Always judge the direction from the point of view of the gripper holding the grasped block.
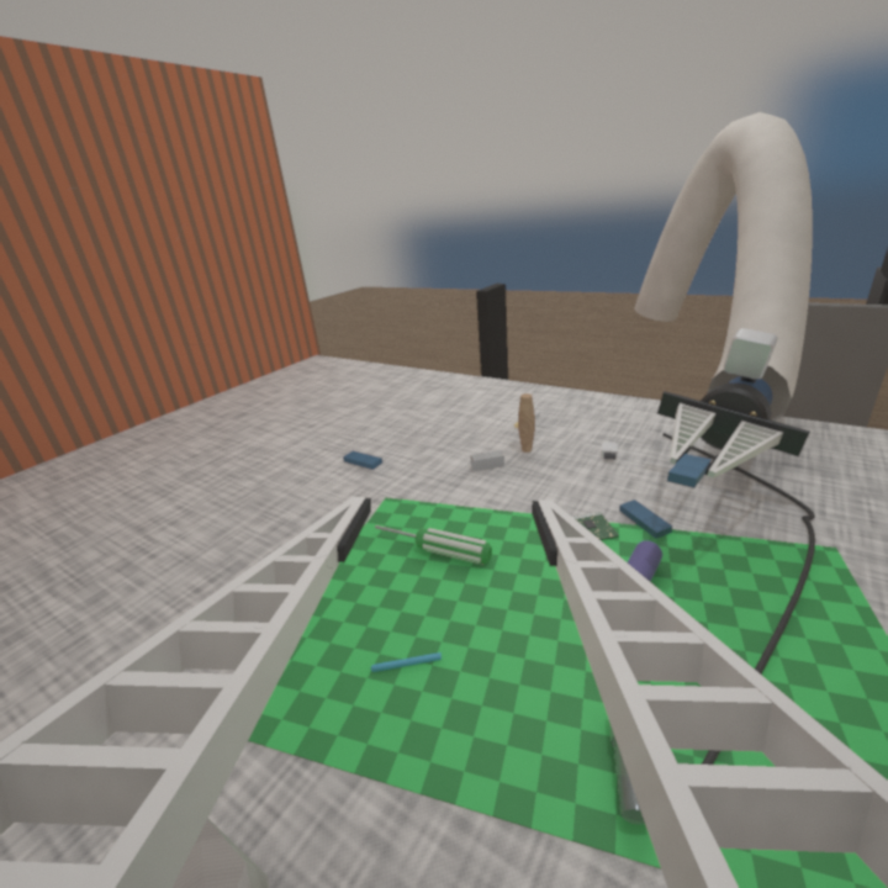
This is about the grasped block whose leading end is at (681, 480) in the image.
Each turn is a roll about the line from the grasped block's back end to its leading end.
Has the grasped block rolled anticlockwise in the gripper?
no
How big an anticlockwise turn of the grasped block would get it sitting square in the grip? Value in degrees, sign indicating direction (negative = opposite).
7
